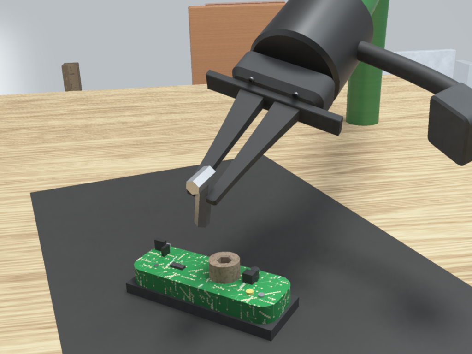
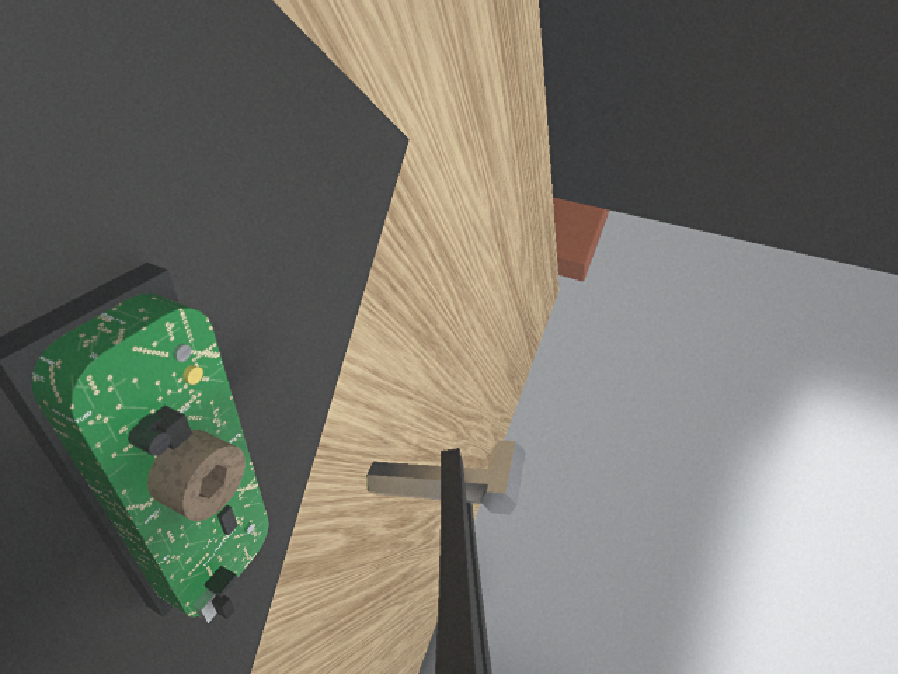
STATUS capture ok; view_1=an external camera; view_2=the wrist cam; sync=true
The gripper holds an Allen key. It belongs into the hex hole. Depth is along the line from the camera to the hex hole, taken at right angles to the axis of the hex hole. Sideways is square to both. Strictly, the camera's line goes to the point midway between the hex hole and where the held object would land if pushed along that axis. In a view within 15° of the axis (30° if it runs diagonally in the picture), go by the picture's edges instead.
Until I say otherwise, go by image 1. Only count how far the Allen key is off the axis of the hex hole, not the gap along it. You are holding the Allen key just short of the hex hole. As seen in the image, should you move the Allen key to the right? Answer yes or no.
Yes
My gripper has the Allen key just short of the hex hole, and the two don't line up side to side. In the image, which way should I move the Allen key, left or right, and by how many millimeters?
Right, 13.7 mm
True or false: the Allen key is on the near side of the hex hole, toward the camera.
True
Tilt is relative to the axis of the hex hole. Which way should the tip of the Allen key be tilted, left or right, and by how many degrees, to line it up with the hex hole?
Right, 5 degrees
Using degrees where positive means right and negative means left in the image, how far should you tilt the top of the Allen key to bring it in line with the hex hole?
-5°
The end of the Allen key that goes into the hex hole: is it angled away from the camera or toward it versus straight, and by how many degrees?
Away from the camera, 17°
